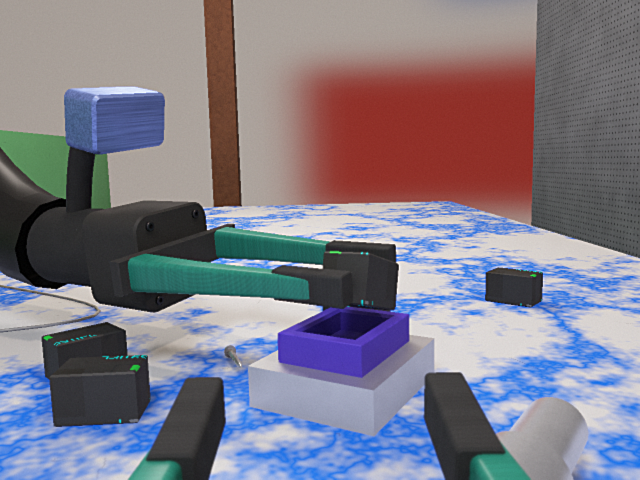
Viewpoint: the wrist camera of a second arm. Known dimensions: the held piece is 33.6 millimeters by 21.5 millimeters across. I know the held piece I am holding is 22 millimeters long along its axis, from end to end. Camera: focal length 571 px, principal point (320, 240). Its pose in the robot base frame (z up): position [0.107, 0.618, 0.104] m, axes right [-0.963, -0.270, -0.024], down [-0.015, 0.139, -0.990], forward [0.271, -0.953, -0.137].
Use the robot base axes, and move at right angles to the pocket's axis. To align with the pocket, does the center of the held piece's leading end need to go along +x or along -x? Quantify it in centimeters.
+x, 0.60 cm
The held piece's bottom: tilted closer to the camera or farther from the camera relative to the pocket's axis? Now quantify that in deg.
Closer, 16°
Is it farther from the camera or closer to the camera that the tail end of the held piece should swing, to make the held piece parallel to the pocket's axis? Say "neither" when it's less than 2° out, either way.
Closer
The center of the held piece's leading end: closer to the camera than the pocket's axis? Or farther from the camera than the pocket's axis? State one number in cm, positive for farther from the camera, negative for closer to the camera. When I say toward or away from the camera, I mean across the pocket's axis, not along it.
-0.30
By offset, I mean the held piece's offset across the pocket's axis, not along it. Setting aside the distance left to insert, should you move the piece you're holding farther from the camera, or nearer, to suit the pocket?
Farther
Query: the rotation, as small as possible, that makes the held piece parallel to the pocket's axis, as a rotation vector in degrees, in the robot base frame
[-17, 3, 0]
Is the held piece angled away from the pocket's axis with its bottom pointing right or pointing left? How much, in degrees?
Left, 6°
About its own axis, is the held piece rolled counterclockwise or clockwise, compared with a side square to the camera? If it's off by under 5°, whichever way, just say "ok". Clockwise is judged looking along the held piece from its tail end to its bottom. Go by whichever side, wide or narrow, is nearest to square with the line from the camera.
Clockwise
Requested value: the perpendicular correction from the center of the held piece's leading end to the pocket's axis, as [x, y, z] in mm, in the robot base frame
[6.0, -1.7, 0.0]
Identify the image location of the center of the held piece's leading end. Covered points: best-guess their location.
(358, 306)
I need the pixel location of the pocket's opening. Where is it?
(346, 322)
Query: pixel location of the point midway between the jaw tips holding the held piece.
(371, 273)
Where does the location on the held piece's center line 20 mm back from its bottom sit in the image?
(362, 261)
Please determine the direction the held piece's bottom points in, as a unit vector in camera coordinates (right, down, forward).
[-0.10, 0.99, -0.14]
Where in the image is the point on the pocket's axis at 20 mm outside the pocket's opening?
(345, 279)
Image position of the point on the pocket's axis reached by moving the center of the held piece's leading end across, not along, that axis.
(346, 304)
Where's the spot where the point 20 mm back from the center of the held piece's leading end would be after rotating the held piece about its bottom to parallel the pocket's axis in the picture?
(357, 261)
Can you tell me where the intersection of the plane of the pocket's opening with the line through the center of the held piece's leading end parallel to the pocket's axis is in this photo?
(358, 324)
